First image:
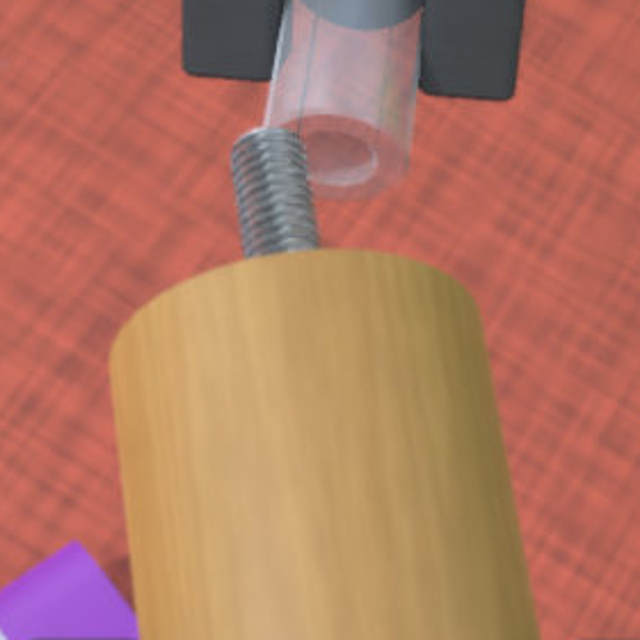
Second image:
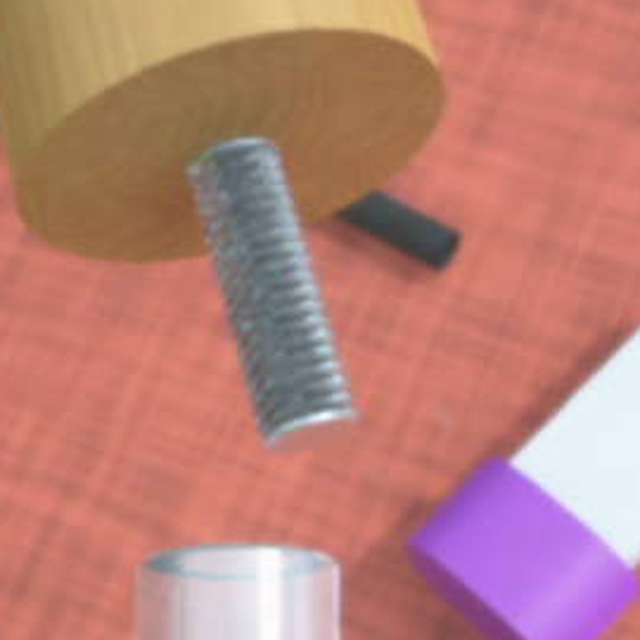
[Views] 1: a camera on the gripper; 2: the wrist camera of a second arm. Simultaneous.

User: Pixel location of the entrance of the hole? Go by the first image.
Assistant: (334, 159)
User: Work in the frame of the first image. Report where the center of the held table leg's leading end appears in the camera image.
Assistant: (267, 149)
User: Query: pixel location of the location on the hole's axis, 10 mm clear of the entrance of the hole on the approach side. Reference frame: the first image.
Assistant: (319, 260)
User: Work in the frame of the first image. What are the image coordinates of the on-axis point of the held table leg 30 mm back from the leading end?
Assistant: (319, 505)
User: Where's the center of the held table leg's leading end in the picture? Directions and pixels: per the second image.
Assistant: (311, 437)
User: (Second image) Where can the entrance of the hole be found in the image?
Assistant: (237, 563)
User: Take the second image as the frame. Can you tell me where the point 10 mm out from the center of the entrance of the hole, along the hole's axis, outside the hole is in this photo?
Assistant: (237, 410)
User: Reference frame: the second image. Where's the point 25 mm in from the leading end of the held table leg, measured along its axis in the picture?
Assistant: (203, 60)
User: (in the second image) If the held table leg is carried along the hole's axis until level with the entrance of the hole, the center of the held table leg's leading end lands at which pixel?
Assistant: (312, 534)
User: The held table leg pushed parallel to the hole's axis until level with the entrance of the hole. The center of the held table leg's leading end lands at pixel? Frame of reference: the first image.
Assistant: (277, 90)
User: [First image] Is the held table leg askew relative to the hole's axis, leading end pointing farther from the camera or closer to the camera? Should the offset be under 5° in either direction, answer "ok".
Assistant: ok
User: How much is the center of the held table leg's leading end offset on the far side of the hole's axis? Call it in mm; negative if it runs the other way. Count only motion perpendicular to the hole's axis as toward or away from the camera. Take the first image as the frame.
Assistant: -7.7
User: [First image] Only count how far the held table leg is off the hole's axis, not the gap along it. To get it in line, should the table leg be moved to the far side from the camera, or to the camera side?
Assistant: To the far side from the camera, 7.7 mm.
